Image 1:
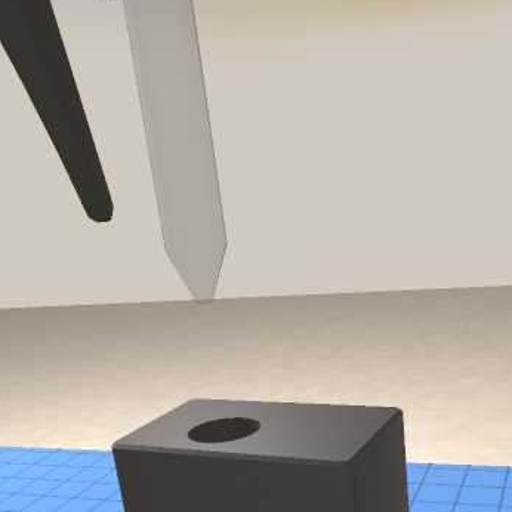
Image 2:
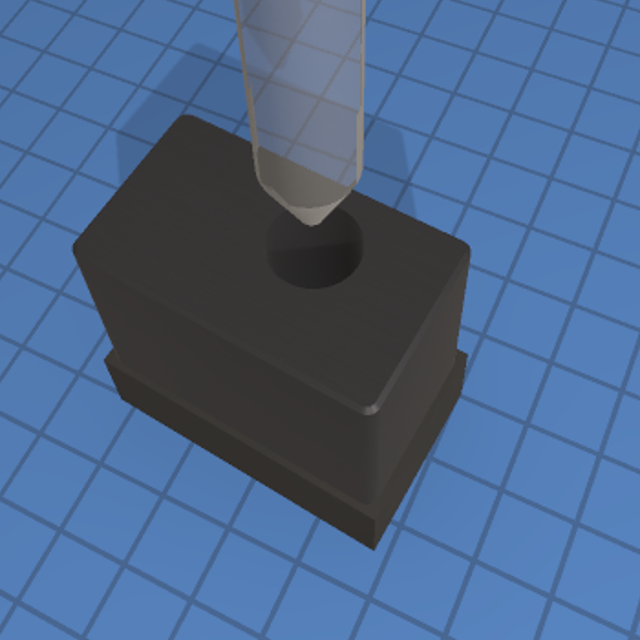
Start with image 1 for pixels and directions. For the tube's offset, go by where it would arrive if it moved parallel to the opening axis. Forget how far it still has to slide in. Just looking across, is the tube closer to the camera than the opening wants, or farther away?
farther away
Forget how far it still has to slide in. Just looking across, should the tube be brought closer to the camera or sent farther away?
closer
